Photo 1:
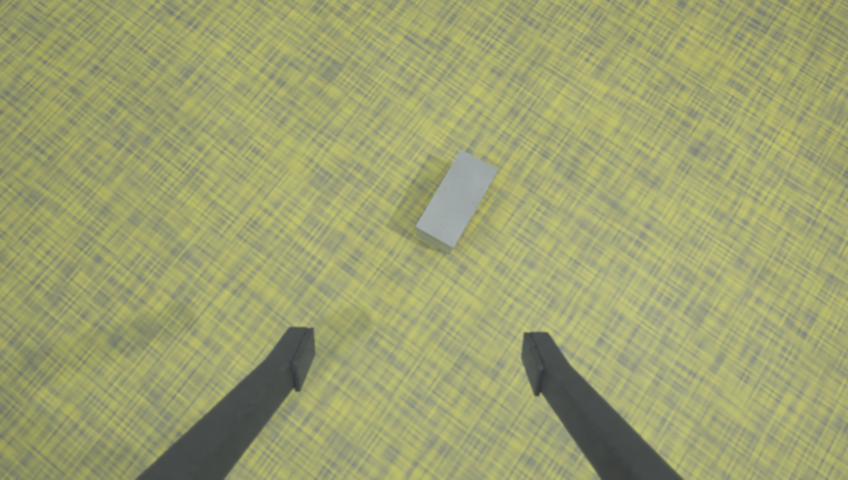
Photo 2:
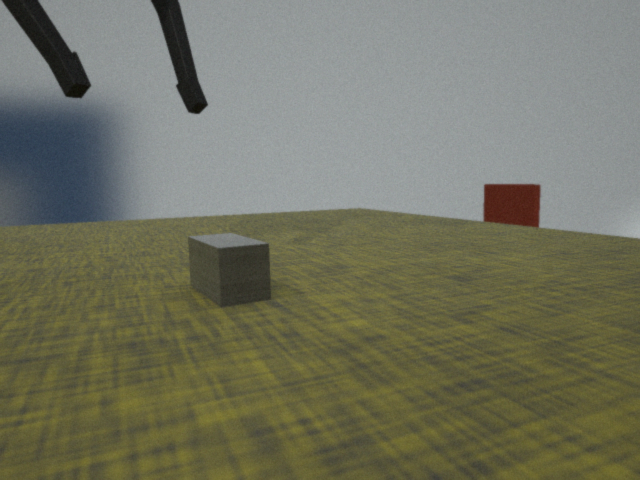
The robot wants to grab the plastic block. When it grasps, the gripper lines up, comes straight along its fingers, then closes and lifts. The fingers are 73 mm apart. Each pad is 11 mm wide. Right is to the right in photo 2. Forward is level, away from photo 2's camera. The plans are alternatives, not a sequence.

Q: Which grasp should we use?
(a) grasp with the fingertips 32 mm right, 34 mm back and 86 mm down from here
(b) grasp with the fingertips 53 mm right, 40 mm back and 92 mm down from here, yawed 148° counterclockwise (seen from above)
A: (b)

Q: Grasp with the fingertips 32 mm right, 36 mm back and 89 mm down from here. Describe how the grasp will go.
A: It slips out as the fingers close.

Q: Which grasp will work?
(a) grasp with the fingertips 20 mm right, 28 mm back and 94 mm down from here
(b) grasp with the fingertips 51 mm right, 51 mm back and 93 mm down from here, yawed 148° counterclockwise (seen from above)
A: (b)

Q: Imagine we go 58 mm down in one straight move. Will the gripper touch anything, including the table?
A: No.

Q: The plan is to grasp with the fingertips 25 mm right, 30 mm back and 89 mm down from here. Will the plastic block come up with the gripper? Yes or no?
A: No

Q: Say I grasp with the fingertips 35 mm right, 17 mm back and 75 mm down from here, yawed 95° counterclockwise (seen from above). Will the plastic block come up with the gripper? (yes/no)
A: no

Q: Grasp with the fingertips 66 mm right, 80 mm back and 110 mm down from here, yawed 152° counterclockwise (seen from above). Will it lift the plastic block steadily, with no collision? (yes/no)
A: no

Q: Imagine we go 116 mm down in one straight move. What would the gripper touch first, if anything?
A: The table
